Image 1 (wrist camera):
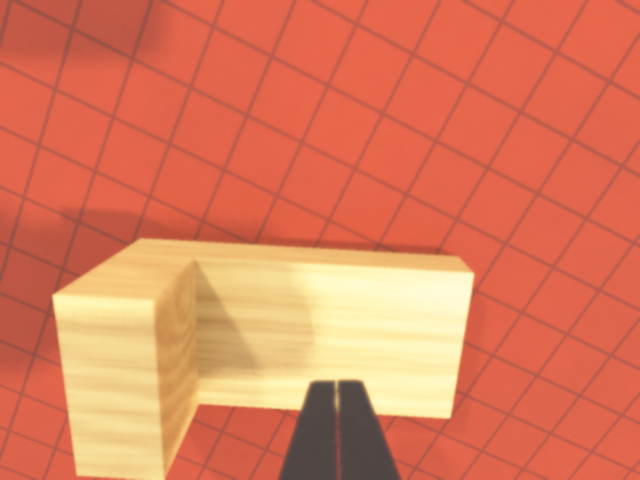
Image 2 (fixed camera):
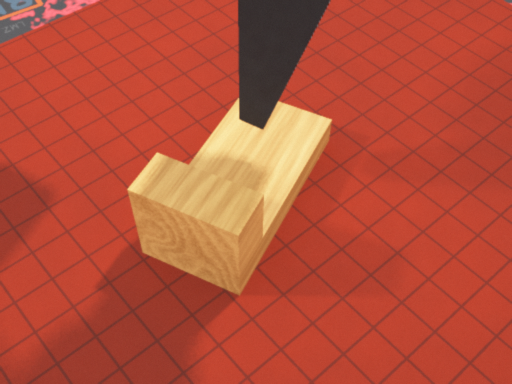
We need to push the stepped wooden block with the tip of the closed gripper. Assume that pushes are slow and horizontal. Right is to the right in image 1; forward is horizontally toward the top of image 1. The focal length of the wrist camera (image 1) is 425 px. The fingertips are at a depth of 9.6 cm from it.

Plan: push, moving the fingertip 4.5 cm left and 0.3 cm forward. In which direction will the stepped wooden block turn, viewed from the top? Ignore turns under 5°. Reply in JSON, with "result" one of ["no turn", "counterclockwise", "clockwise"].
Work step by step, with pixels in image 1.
The push goes from (336, 392) to (139, 378).
In image 1, it goes mostly left.
The center of mass is at (253, 336). Projected to the push's height, it's at (236, 385).
The push's line passes through the center of mass.
Pushing left, through the center of mass, slides it with almost no turn.
Answer: {"result": "no turn"}
